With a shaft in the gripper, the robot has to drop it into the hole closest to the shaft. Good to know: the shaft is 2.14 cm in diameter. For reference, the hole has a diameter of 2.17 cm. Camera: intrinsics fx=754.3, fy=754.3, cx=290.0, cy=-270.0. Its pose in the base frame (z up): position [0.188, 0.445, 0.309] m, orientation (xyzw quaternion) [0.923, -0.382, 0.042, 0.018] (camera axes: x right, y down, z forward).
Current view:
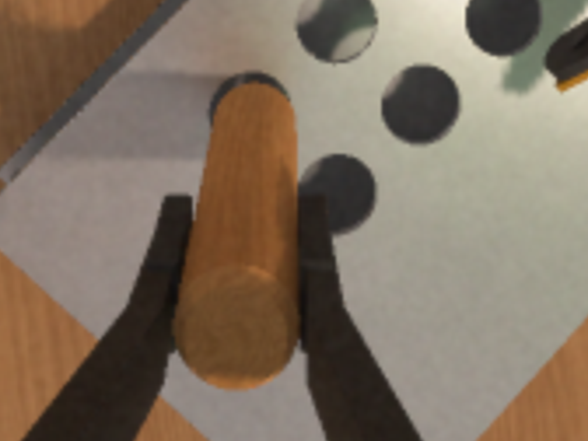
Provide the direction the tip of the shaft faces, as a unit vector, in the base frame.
[0.06, -0.07, -1.00]
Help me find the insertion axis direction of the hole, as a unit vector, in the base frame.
[0.00, 0.00, -1.00]
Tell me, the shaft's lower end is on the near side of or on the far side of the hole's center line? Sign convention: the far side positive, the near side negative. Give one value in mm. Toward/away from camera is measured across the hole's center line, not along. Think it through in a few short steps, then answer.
Tip at (255, 120), hole at (250, 112)
Gap along the axis ≈ 0.9 mm
Pushed straight in, it lands at (255, 118)
Its miss has a component of 6.4 px to the far side
Scale that way ≈ 3.82 px/mm
Offset = 6.4 / 3.82 = 1.7 mm
Answer: 1.7
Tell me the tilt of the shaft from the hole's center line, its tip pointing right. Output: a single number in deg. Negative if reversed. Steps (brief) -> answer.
Tip at (255, 120)
50 mm back along its center line: (243, 254)
If it were straight, that would be at (266, 254)
The difference has a component of 23.8 px left
At about 5.22 px/mm, that's 23.8 / 5.22 = 4.6 mm
Its back end leans asin(4.6 / 50) = 5° that way, so its tip points right
Answer: 5
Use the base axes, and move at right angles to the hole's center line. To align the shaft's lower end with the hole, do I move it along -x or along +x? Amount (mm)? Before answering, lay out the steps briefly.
Move right ≈ -1.1 mm, along [0.76, -0.65, 0.00]
Move to the far side ≈ -1.7 mm, along [-0.65, -0.76, 0.00]
x: -1.1 × 0.76 + -1.7 × -0.65 = 0.3 mm
Answer: +x, 0.3 mm
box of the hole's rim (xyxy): [209, 71, 291, 154]
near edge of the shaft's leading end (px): (252, 87)
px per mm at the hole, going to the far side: 3.8
